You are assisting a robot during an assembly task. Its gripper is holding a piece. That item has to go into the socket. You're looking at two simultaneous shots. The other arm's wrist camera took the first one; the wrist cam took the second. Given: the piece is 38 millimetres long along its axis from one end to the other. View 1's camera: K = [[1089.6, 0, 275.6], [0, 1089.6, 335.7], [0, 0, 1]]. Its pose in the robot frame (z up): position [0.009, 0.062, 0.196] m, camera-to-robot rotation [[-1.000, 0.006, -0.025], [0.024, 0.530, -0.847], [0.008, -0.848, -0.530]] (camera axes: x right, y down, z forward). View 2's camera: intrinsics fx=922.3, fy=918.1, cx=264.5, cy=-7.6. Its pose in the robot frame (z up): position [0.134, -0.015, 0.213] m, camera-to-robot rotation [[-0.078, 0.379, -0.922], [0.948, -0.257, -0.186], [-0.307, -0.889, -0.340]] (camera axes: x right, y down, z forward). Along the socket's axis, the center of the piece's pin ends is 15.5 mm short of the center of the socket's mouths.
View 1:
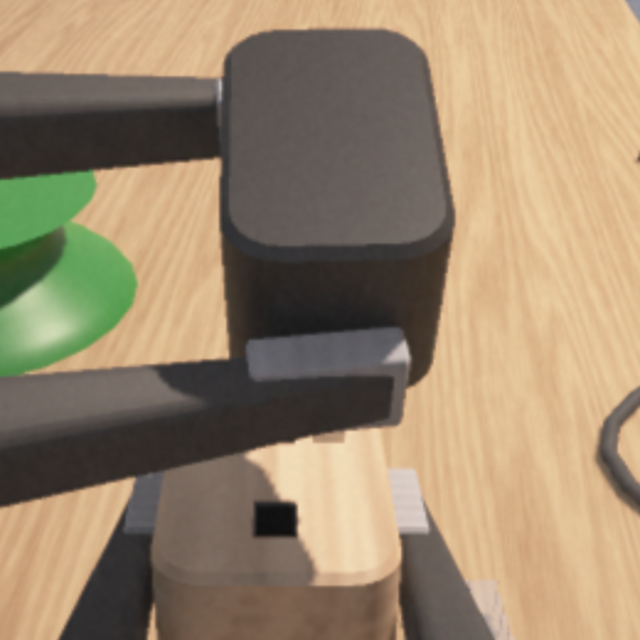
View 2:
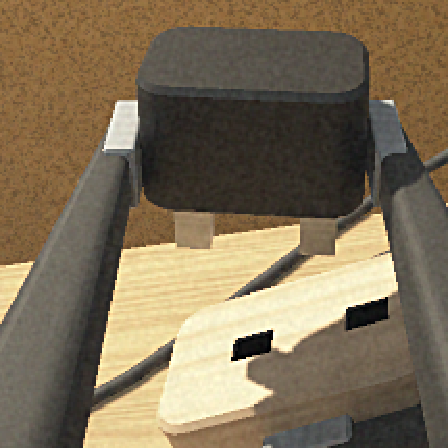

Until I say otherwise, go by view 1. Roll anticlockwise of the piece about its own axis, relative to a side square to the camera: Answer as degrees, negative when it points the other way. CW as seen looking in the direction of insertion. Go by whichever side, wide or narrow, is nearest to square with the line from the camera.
4

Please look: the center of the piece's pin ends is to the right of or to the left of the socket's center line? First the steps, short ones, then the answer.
Leading end at (323, 355), socket at (275, 471)
Gap along the axis ≈ 15.5 mm
Pushed straight in, it lands at (321, 456)
Its miss has a component of 45.8 px to the right
Scale that way ≈ 7.34 px/mm
Offset = 45.8 / 7.34 = 6.2 mm
=> right

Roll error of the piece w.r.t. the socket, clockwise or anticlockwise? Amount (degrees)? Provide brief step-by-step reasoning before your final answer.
Across its leading end, its midline runs from (308, 356) to (338, 355)
Matched to the socket, that would run from (308, 355) to (338, 355)
So it's rolled about 1° anticlockwise
=> anticlockwise, 1 deg

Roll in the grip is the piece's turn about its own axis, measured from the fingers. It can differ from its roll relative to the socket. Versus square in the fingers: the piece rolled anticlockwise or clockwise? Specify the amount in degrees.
clockwise, 5 deg

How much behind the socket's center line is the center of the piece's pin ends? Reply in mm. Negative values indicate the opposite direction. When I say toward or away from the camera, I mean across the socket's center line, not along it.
4.1

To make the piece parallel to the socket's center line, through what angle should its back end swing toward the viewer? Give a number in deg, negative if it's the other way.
-25

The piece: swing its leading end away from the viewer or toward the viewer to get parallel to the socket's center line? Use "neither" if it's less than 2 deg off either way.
toward
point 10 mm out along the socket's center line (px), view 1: (275, 406)
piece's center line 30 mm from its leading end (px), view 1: (329, 185)
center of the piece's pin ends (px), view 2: (255, 246)
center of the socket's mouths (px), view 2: (308, 329)
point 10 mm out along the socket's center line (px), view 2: (285, 287)
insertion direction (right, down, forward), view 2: [0.41, 0.85, 0.32]
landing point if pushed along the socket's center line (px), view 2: (290, 310)

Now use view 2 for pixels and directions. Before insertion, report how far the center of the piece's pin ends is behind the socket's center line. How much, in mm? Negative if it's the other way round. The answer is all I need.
7.4

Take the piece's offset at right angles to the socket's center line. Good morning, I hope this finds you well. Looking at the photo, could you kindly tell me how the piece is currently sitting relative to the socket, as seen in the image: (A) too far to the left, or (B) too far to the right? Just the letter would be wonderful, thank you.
A
